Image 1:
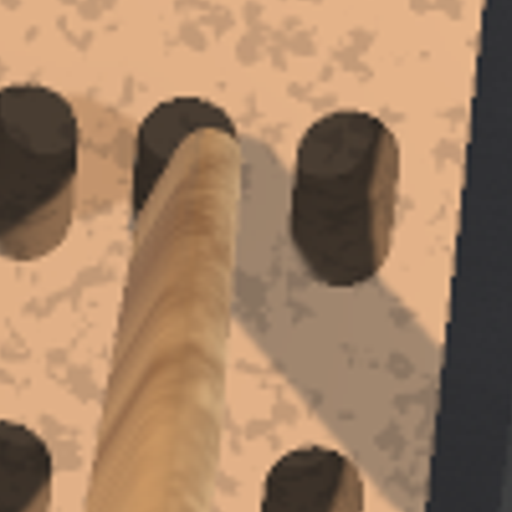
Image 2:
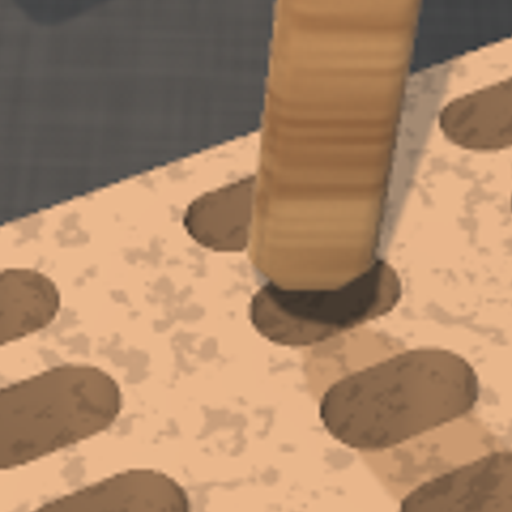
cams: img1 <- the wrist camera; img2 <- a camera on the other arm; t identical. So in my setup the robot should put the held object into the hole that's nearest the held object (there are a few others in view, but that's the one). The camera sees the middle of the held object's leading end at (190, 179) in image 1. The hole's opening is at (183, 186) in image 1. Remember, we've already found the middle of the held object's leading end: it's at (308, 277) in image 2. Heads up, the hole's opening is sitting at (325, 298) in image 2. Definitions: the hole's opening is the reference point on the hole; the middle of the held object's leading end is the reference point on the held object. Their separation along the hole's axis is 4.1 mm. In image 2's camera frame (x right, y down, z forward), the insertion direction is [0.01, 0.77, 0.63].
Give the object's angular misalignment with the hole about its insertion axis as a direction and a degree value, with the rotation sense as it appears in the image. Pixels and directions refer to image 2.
clockwise 24 deg

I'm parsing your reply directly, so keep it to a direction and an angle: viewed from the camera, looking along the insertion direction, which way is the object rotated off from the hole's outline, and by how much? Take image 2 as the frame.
clockwise 24°

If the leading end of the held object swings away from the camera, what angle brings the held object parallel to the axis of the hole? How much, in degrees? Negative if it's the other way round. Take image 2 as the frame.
0

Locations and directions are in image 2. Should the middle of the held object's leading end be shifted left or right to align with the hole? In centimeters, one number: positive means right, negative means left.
+0.2

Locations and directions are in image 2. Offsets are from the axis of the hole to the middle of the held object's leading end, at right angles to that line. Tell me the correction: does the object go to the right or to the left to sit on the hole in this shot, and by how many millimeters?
To the right, 2 millimeters

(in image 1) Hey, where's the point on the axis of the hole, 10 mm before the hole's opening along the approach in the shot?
(182, 219)

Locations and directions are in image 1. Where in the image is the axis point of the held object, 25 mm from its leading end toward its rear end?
(177, 284)

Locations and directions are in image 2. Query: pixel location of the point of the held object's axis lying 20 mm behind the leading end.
(327, 150)

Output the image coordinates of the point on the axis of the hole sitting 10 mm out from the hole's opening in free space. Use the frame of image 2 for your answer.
(329, 238)

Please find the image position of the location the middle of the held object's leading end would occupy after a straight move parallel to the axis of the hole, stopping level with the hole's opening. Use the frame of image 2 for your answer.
(307, 302)

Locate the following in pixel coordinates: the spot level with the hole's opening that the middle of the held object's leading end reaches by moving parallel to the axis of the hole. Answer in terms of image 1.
(190, 166)

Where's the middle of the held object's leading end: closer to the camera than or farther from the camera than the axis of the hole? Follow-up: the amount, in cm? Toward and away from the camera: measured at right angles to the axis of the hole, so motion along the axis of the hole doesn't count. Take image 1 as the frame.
0.2 cm closer

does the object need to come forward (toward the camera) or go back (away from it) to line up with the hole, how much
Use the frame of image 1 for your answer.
back, 2 mm
